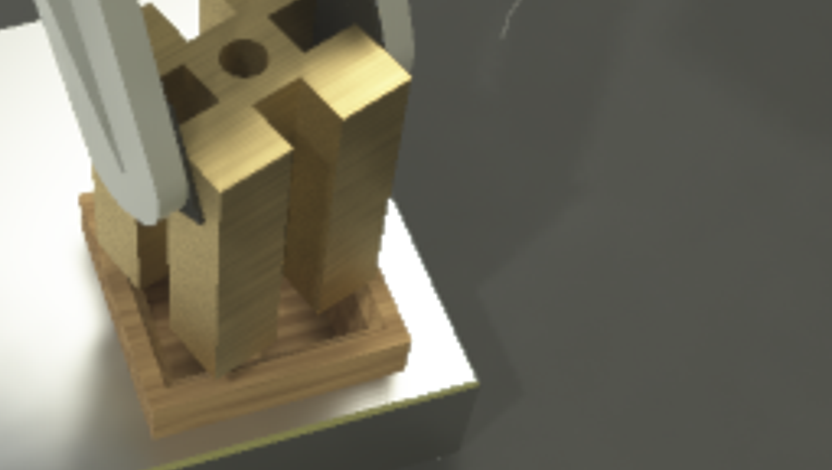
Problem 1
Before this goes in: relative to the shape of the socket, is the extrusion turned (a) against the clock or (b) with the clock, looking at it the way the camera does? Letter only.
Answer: a
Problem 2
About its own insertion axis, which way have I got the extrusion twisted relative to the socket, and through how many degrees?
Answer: Counterclockwise, through 19 degrees.
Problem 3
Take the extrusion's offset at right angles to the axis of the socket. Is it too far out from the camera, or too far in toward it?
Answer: Too far in toward the camera, 2.0 mm.
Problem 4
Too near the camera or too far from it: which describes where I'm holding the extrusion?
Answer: Too near the camera.
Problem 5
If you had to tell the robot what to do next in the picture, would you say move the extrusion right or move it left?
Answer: I'd say move it right.
